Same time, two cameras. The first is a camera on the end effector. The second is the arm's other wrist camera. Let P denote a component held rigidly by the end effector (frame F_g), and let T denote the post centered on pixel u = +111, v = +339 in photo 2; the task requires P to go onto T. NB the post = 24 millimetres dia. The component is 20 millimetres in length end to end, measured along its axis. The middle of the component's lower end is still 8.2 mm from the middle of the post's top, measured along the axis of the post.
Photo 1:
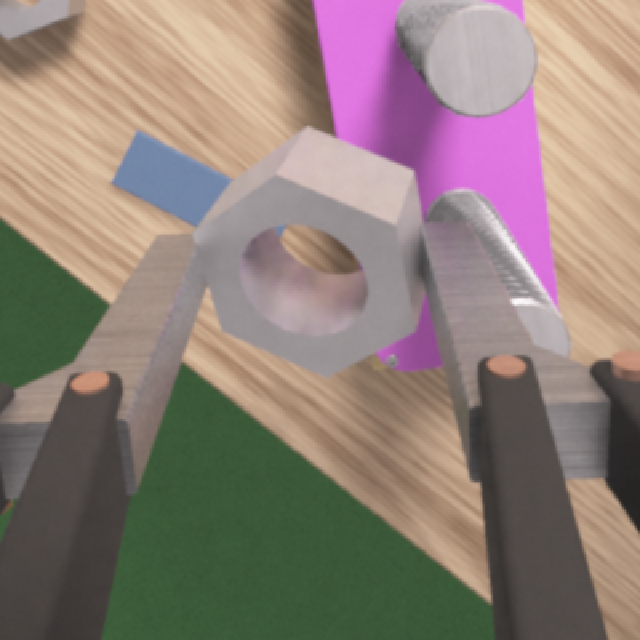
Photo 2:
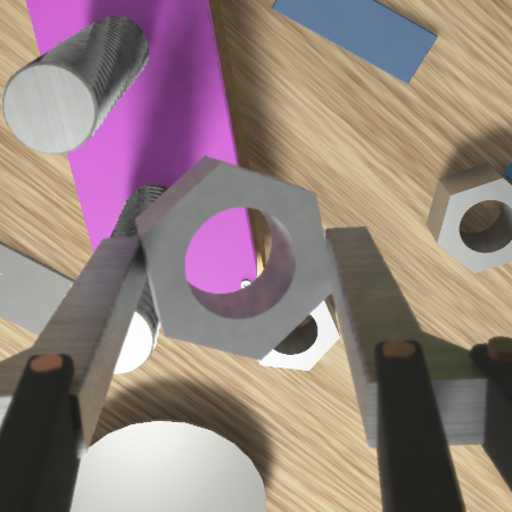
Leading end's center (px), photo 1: (330, 224)
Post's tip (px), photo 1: (481, 62)
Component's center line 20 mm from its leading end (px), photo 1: (303, 280)
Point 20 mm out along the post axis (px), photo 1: (499, 76)
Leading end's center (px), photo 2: (223, 244)
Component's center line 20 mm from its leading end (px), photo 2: (241, 263)
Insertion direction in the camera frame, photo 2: [0.02, -0.32, 0.95]
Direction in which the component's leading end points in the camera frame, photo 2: [-0.22, -0.09, 0.97]
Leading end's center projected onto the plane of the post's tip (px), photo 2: (224, 230)
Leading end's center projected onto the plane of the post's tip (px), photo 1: (330, 212)
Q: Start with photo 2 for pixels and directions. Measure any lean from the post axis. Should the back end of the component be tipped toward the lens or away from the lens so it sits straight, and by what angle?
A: Away from the lens, 16°
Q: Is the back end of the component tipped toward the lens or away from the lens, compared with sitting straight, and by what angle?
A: Toward the lens, 16°
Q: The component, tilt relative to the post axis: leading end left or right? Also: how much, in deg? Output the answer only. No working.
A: Left, 10°
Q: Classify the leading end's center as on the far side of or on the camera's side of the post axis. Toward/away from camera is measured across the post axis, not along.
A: Camera's side
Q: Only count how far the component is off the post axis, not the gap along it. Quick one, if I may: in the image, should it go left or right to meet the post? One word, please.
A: left
